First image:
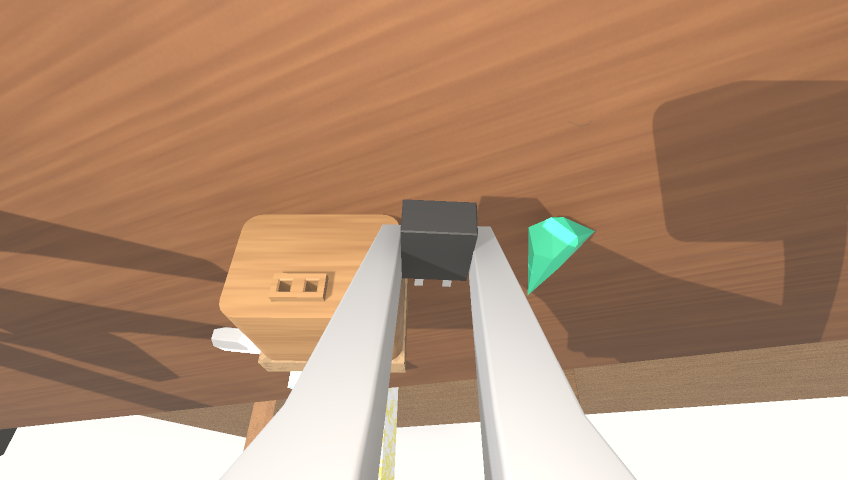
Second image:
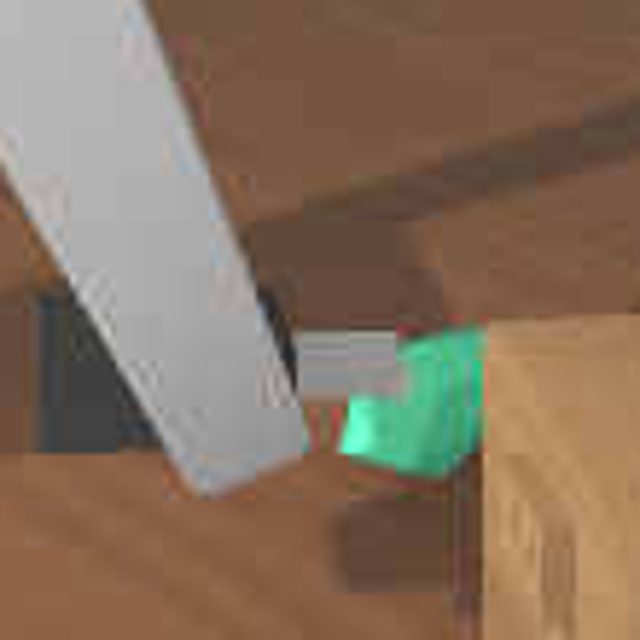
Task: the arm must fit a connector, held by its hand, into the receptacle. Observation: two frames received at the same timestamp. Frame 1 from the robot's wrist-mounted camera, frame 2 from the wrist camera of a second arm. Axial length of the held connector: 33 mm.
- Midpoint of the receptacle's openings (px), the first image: (297, 285)
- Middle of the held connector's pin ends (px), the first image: (432, 282)
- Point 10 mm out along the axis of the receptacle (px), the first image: (288, 268)
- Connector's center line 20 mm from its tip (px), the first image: (436, 246)
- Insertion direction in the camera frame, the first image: [0.01, 0.56, 0.83]
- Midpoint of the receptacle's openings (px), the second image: (519, 538)
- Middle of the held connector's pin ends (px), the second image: (402, 363)
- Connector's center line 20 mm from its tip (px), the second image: (182, 368)
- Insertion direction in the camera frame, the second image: [1.00, -0.06, 0.07]
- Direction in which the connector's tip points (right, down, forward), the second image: [1.00, -0.02, 0.04]
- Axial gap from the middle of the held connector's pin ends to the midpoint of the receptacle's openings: 2 mm
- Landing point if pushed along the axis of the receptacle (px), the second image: (428, 362)
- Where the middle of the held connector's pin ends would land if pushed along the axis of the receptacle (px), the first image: (432, 286)
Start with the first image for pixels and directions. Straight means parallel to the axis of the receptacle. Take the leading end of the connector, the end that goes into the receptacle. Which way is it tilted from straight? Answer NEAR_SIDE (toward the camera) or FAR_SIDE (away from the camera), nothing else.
FAR_SIDE
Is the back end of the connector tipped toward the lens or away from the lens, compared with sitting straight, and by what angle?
Toward the lens, 3°
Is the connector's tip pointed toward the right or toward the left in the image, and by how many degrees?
Toward the left, 2°
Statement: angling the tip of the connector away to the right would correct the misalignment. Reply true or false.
true
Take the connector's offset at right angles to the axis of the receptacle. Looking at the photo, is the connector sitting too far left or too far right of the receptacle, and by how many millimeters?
Too far right, 38 mm
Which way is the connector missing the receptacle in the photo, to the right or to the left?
It's missing it to the right.
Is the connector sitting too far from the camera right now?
No
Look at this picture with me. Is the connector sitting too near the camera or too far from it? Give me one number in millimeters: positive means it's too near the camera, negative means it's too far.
+13 mm
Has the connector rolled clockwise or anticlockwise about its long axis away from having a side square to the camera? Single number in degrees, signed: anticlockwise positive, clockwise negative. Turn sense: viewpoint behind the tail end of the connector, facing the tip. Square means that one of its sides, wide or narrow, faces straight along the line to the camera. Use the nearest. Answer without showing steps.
+4
